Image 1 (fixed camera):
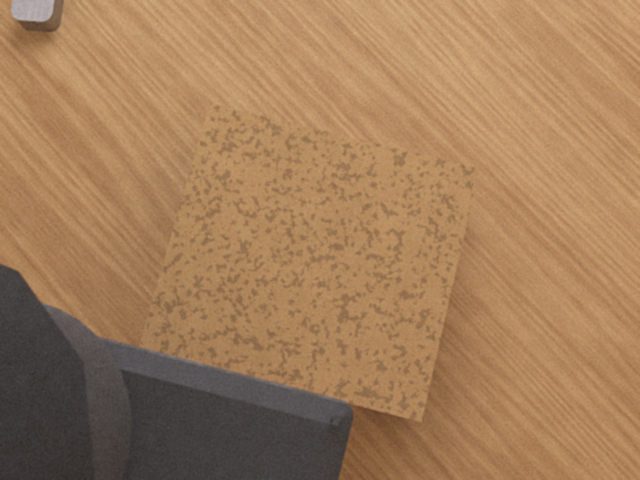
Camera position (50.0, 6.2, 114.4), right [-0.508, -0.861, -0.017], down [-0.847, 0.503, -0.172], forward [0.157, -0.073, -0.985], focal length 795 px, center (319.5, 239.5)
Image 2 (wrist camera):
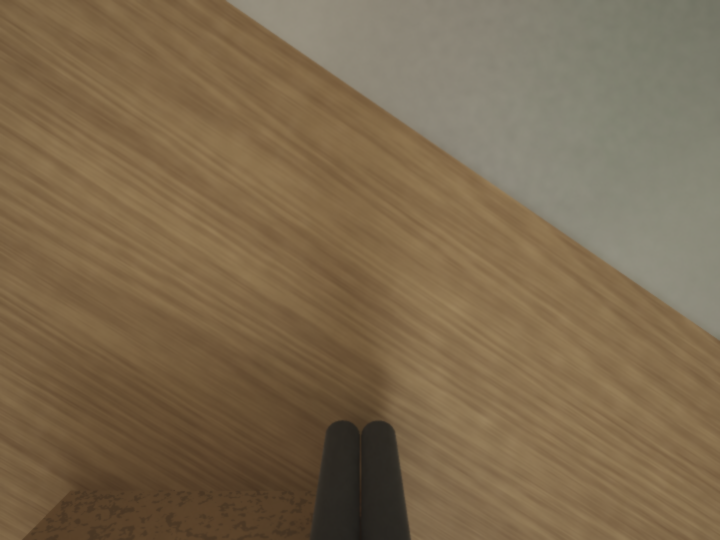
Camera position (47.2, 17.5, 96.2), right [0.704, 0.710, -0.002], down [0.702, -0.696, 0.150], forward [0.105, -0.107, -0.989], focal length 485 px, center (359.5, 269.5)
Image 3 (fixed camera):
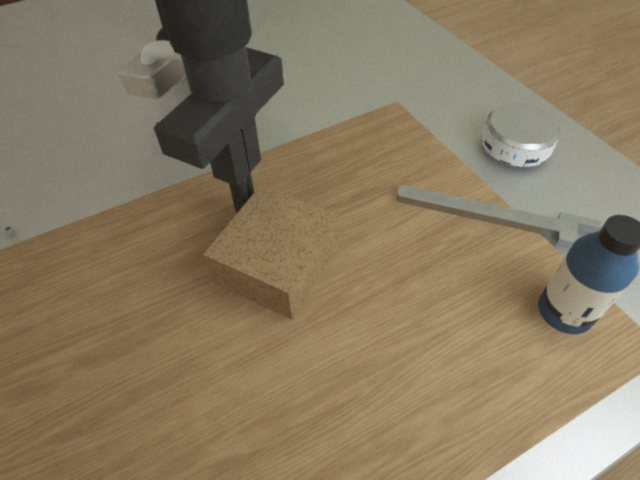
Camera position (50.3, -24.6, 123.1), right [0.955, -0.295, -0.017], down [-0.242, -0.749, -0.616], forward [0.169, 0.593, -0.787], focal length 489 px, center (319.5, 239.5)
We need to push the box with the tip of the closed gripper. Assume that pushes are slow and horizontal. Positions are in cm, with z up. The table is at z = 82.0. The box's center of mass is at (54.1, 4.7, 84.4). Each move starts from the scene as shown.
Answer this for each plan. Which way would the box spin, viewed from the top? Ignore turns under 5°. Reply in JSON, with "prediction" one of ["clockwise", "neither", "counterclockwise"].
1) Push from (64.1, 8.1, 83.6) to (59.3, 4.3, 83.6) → {"prediction": "clockwise"}
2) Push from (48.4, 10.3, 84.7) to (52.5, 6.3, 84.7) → {"prediction": "neither"}
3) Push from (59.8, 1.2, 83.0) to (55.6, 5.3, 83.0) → {"prediction": "counterclockwise"}
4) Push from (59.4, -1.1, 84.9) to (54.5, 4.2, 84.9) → {"prediction": "neither"}
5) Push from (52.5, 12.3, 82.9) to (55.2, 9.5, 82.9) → {"prediction": "clockwise"}
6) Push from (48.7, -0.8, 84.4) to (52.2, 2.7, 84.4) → {"prediction": "neither"}
